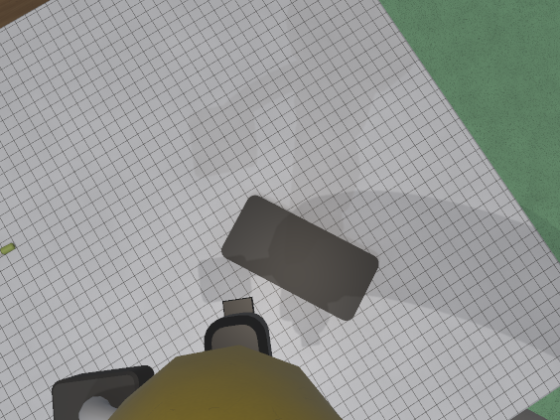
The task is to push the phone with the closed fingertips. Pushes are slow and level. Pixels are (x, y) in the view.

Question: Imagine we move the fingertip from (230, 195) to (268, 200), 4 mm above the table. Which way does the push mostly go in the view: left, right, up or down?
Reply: right

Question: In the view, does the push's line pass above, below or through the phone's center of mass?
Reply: Above it

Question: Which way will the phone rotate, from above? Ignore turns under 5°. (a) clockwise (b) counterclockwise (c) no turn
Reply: a
